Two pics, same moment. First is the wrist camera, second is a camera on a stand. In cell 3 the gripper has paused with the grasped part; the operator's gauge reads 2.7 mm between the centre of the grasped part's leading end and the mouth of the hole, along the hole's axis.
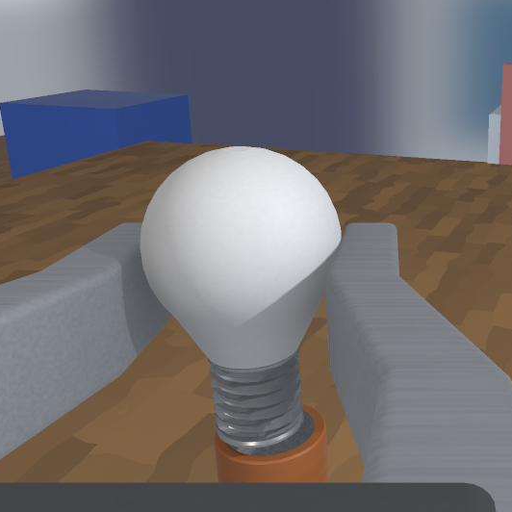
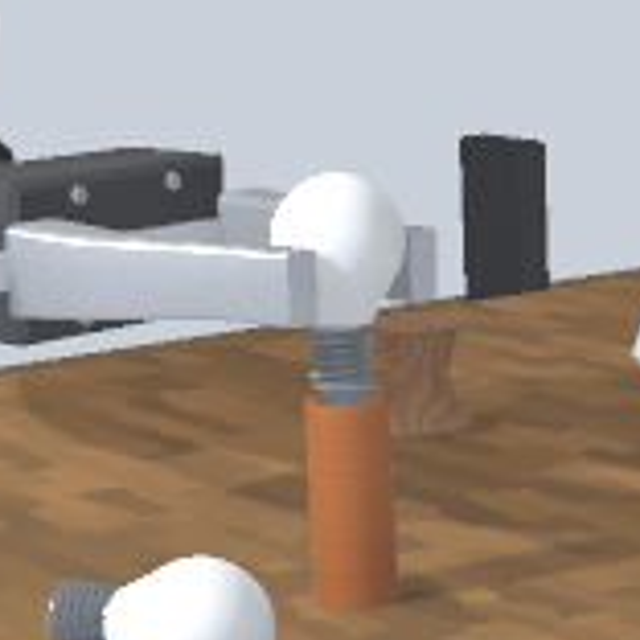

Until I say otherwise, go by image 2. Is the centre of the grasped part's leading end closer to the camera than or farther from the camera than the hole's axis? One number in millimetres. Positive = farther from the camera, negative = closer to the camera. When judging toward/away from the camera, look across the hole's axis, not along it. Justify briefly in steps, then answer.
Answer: Image 2: leading end at (343, 385), hole at (347, 397)
Image 1: leading end at (260, 424), hole at (270, 429)
Let g be the gap along the axis, d the offset away from image 2's camera, and s the offset to the right in image 2
s ≈ -1.0 mm
In image 2 it looks 3.2 mm out along the axis: 0.98 g + 0.21 d = 3.2
In image 1 it looks -1.9 mm across the axis (right is positive): -0.87 d - 0.5 s = -1.9
Solving: g = 2.7 mm, d = 2.8 mm
Answer: +2.8

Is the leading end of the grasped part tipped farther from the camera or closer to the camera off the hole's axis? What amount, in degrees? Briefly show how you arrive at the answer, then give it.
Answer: If it were straight, the grasped part would be seen about 78° from end-on
It's seen about 79° from end-on
Its upper end leans 79 - 78 = 1° farther from the camera, so its leading end points closer to the camera
Answer: 1 degree closer
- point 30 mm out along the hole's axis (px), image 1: (261, 290)
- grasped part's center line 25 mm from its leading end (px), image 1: (250, 307)
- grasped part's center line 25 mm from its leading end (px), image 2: (339, 290)
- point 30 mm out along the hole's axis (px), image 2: (341, 283)
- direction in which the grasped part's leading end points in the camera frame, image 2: [0.03, 0.98, 0.20]
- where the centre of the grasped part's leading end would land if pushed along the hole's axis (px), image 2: (343, 395)
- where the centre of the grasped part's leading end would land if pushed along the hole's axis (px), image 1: (261, 436)
